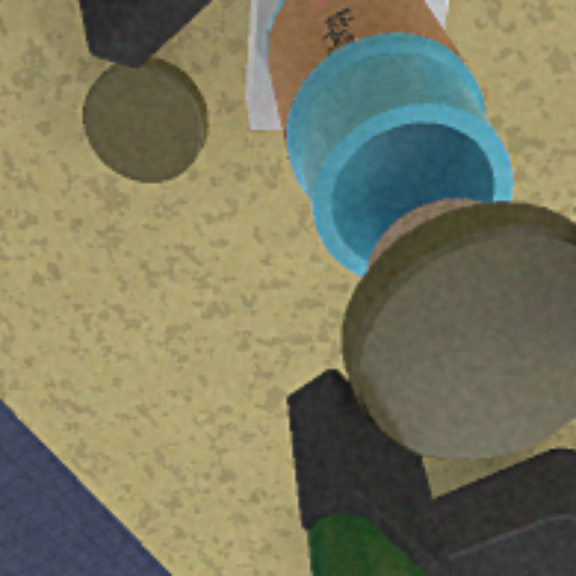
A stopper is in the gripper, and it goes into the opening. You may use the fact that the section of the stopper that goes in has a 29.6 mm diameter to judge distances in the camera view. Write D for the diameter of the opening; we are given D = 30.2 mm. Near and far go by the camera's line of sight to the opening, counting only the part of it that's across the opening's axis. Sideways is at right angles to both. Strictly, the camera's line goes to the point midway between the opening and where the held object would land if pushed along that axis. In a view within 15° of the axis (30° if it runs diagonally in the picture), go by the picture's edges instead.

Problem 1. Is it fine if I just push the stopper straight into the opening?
No. Tilt the stopper's tail end 4 degrees to the left, pivoting on its leading end. Then guide it straight in.
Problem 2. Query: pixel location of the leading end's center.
(442, 270)
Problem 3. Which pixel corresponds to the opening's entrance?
(412, 199)
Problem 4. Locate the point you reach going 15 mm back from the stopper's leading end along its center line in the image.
(471, 318)
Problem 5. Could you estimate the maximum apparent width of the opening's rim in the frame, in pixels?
167
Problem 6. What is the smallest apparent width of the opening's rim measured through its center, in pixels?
140
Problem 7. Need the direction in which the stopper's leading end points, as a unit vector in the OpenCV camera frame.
[-0.10, -0.57, 0.81]
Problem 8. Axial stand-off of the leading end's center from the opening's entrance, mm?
26 mm
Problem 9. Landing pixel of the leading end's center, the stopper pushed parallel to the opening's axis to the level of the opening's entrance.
(412, 198)
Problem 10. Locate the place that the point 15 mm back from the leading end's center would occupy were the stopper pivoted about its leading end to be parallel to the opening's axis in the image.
(463, 320)
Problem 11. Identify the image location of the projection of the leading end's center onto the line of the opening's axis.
(442, 270)
